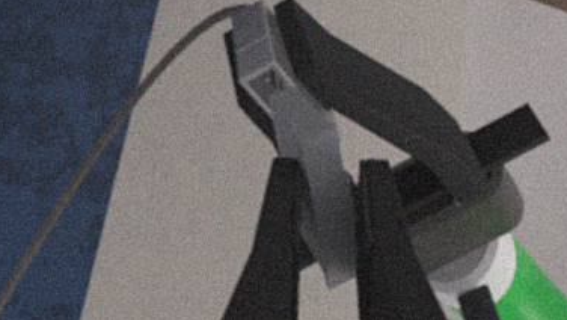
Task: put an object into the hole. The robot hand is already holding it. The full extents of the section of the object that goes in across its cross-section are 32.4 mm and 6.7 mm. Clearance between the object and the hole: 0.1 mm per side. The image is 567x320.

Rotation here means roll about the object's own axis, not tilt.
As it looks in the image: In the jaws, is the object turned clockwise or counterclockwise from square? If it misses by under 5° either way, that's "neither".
counterclockwise

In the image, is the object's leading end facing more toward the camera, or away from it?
away
